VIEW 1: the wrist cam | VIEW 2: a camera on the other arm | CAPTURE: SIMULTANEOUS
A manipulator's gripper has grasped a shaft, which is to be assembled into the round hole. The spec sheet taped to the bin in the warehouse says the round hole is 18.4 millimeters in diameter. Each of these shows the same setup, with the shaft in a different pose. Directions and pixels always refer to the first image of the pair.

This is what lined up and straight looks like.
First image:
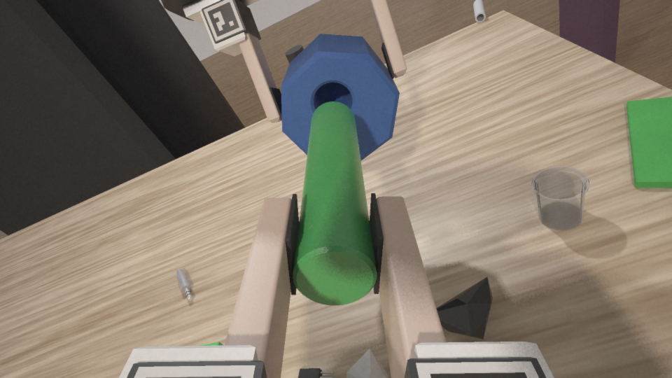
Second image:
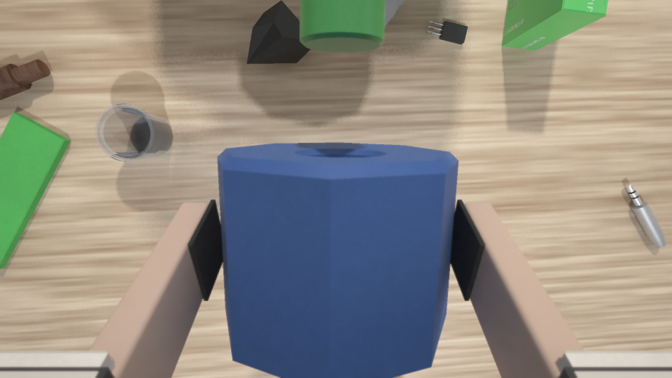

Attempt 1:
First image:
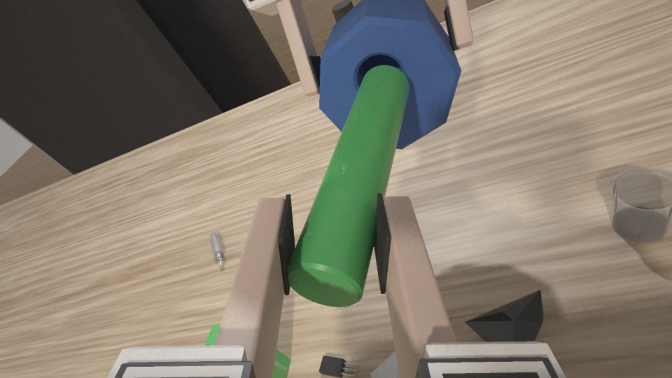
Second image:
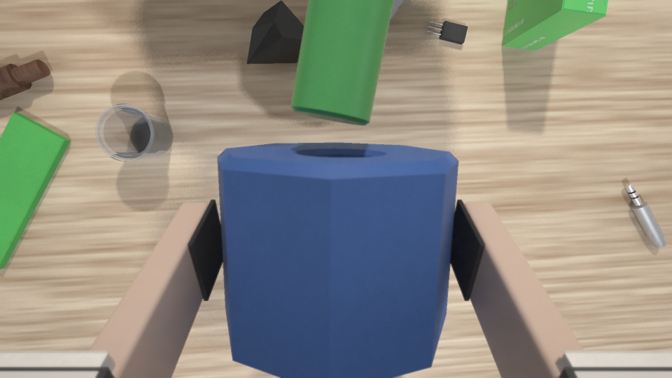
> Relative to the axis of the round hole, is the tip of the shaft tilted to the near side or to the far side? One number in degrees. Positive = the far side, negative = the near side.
-7

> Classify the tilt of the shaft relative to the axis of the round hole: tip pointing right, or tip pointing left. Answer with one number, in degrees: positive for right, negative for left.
8

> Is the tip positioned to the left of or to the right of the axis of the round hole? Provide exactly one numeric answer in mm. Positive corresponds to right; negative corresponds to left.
2.5
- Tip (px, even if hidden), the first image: [385, 86]
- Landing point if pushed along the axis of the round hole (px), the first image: [385, 78]

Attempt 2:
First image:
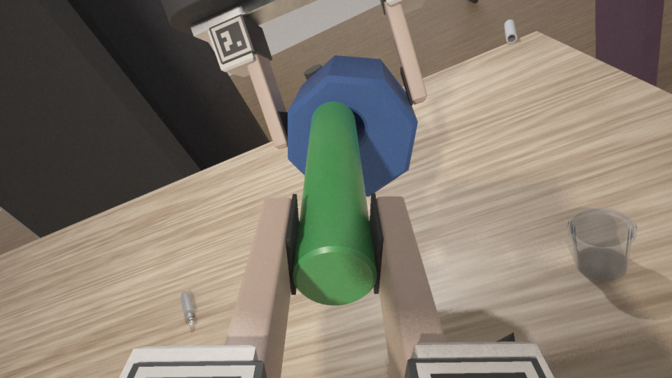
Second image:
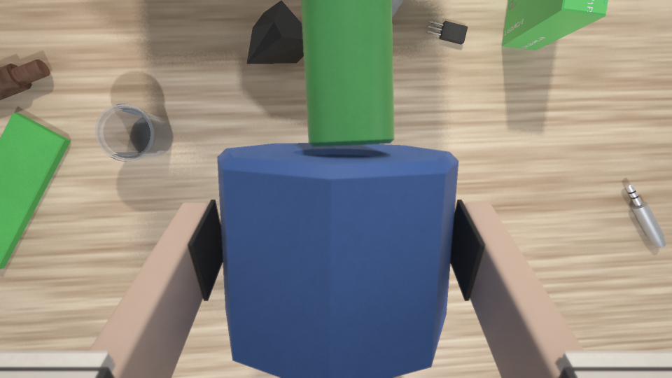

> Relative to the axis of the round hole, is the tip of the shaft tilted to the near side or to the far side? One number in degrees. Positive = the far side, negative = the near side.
-2

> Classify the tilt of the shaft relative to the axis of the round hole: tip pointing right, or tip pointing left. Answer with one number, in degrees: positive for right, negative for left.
-5

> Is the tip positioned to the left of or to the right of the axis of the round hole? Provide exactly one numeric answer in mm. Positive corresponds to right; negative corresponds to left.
-4.8
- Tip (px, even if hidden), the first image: [333, 122]
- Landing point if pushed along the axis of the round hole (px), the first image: [333, 120]

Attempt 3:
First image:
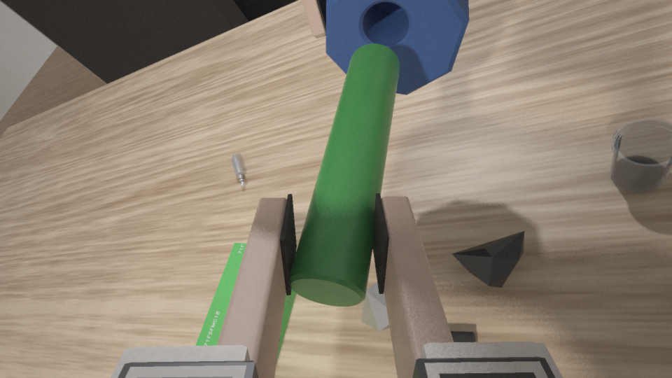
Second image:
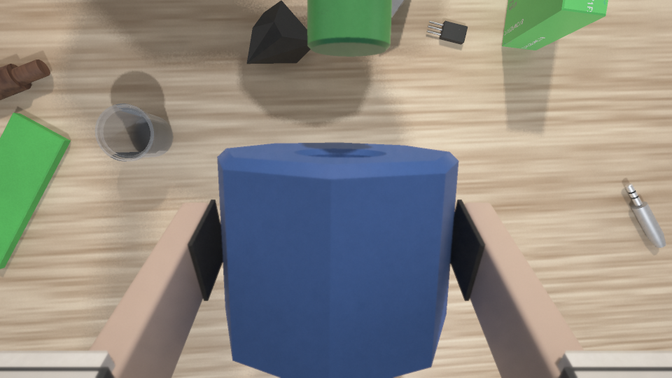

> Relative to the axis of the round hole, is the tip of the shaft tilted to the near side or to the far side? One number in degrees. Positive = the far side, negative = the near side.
0

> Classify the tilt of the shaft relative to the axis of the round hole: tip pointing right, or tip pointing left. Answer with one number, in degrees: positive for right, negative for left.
0

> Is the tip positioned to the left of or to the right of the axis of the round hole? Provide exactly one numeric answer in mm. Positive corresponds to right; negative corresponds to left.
-0.8
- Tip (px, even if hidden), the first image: [375, 64]
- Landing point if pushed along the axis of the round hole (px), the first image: [382, 31]

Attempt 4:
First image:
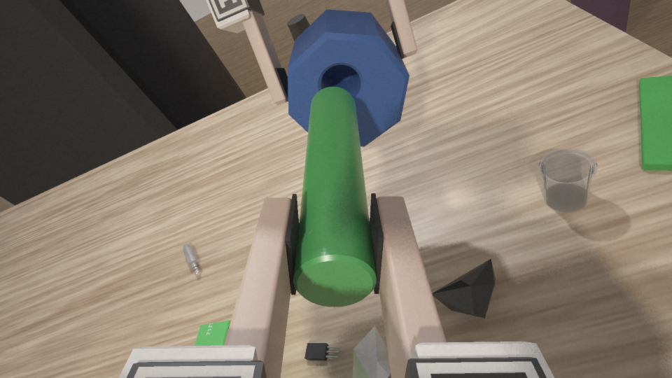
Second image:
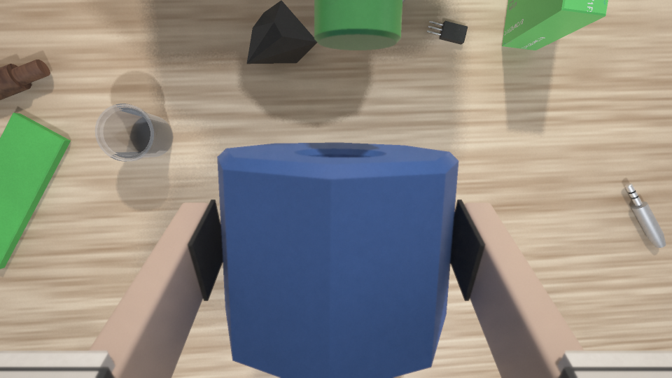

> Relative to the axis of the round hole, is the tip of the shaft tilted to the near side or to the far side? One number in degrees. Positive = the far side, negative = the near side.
0

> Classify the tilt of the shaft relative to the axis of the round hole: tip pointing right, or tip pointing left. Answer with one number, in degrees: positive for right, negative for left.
0

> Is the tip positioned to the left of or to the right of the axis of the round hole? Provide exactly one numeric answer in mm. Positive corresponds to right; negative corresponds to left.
-3.6
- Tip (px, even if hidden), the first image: [333, 107]
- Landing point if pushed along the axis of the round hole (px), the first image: [332, 84]
